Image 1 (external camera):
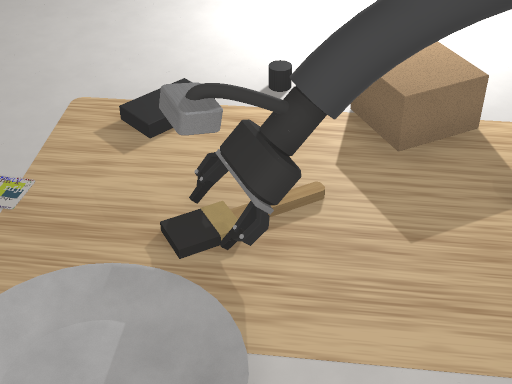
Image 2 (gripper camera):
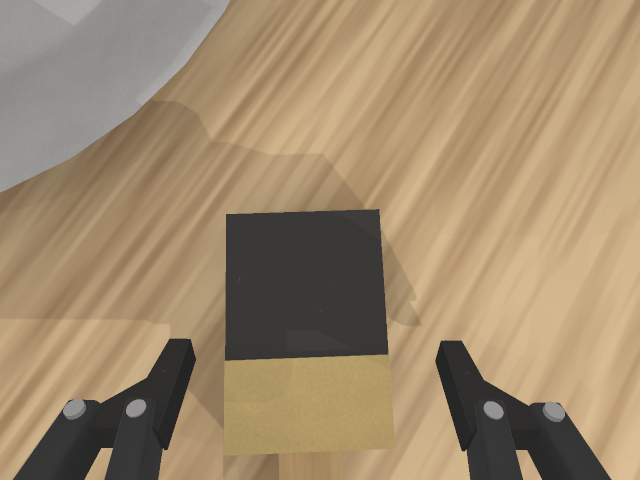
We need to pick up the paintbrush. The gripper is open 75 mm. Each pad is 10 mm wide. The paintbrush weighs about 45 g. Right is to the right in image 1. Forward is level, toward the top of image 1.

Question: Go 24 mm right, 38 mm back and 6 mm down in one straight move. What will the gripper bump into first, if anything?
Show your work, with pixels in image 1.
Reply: Path of the gripper's tip: (207, 222) to (230, 251)
Height above the table: 9 mm to 4 mm
After 16 mm, a finger hits the paintbrush at (212, 204).
Answer: The paintbrush
